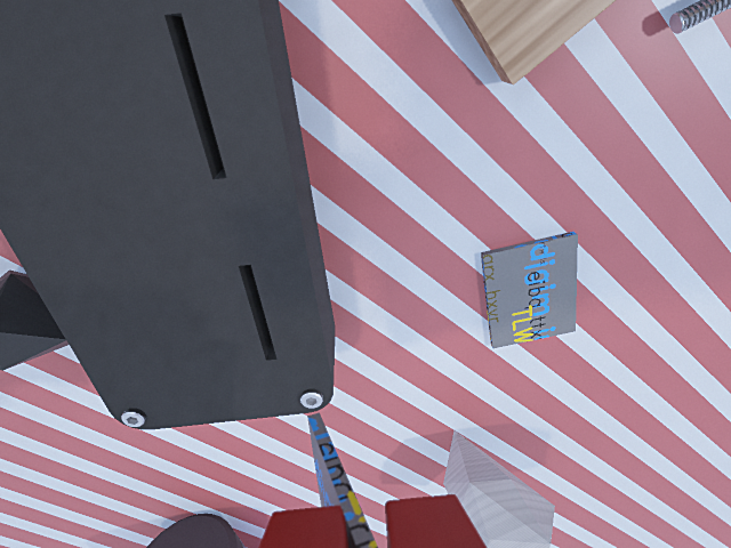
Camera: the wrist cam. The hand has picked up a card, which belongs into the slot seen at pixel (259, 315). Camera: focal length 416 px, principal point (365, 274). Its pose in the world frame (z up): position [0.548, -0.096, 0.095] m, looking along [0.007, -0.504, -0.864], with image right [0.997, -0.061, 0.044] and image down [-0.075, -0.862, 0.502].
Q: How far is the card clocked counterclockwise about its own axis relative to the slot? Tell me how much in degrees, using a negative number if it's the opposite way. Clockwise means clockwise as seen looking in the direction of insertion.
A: -3
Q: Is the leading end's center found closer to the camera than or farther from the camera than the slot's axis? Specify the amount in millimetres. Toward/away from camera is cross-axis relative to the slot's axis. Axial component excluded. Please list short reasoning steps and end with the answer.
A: Leading end at (321, 472), slot at (259, 315)
Gap along the axis ≈ 25.6 mm
Pushed straight in, it lands at (327, 370)
Its miss has a component of 45.3 px farther from the camera
Scale that way ≈ 3.55 px/mm
Offset = 45.3 / 3.55 = 12.8 mm
Answer: Farther, 12.8 mm
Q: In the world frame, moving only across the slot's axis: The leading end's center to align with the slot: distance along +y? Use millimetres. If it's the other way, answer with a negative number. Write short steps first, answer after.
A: Move right ≈ -16.4 mm, along [0.96, -0.26, 0.00]
Move farther from the camera ≈ -12.8 mm, along [-0.26, -0.96, 0.00]
y: -16.4 × -0.26 + -12.8 × -0.96 = 16.6 mm
Answer: 16.6
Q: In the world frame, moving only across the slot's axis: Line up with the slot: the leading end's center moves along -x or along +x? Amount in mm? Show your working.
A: Move right ≈ -16.4 mm, along [0.96, -0.26, 0.00]
Move farther from the camera ≈ -12.8 mm, along [-0.26, -0.96, 0.00]
x: -16.4 × 0.96 + -12.8 × -0.26 = -12.4 mm
Answer: -x, 12.4 mm
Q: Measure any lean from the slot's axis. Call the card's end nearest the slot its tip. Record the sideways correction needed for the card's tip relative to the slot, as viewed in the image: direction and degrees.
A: Right, 13°
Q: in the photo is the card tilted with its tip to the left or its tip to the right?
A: left
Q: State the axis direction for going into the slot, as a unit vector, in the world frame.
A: [0.00, 0.00, -1.00]
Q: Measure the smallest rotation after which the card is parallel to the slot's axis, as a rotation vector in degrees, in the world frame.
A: [15, -18, 0]
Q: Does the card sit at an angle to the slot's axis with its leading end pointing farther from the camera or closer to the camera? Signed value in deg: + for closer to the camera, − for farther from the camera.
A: -19
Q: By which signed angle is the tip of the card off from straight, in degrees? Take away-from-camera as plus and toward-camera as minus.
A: +19°
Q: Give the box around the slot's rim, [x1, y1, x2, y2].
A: [238, 264, 277, 360]
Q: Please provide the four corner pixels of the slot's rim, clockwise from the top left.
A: (238, 265), (250, 264), (277, 359), (266, 360)
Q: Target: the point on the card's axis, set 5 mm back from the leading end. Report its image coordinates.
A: (329, 492)
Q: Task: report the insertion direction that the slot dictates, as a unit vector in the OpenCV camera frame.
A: [-0.04, -0.50, 0.86]
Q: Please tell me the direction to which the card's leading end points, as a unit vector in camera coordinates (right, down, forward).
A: [-0.33, -0.22, 0.92]
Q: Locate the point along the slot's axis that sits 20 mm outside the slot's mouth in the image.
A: (237, 386)
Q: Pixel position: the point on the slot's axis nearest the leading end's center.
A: (229, 412)
